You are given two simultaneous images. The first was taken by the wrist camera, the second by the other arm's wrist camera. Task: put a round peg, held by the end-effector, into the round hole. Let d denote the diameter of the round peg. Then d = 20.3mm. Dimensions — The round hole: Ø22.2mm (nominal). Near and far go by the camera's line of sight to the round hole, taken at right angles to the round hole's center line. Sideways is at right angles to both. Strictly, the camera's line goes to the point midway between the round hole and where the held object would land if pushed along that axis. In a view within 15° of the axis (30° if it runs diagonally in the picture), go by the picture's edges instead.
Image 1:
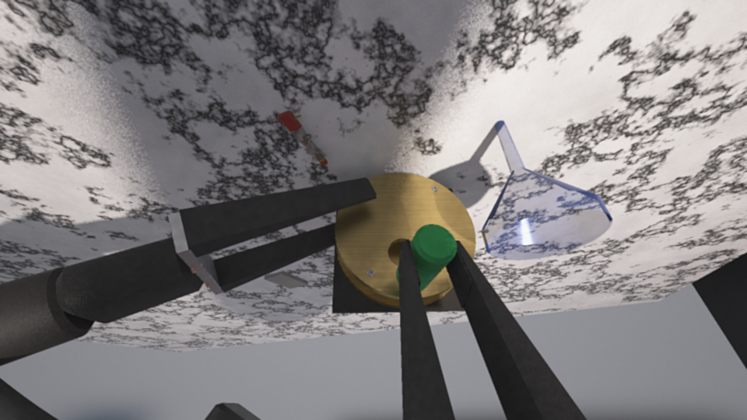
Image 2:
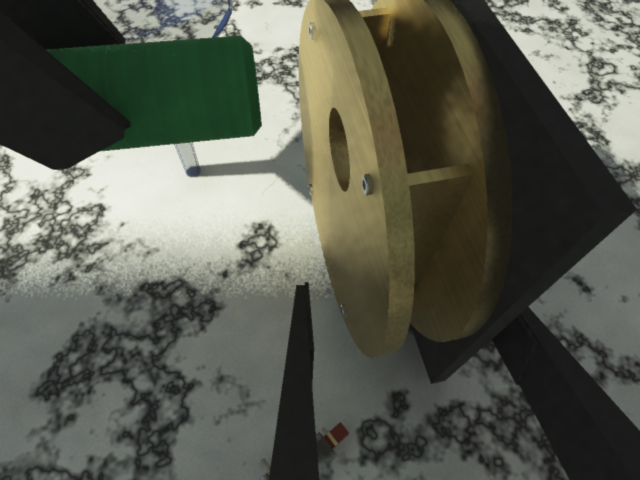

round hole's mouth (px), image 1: (403, 252)
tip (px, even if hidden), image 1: (412, 276)
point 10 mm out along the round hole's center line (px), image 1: (405, 246)
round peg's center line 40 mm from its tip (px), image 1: (431, 248)
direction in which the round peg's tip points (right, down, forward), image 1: [-0.12, 0.53, 0.84]
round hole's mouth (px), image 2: (338, 150)
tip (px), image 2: (257, 86)
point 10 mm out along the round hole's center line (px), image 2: (301, 156)
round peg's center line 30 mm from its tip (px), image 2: (110, 99)
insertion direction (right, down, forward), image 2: [0.98, -0.18, 0.13]
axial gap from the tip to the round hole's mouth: 1.95 cm
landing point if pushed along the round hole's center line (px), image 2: (345, 74)
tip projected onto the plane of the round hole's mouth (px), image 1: (406, 286)

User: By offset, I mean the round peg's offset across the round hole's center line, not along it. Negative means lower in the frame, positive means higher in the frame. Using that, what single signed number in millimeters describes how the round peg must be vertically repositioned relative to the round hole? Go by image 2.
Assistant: -17.1 mm

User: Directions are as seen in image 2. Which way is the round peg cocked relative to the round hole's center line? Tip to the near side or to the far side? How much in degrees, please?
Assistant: near side, 1.8°

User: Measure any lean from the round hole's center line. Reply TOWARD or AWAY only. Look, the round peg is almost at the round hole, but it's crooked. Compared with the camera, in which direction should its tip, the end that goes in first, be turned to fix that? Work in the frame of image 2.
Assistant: AWAY

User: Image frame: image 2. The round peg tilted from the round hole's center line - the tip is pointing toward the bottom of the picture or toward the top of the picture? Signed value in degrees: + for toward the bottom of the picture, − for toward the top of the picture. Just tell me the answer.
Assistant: +2.7

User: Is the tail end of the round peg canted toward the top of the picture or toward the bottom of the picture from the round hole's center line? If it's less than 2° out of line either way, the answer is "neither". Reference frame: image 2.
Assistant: up

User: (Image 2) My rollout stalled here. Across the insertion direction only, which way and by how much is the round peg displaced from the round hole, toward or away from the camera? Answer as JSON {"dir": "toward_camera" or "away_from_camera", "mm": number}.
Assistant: {"dir": "toward_camera", "mm": 17.1}
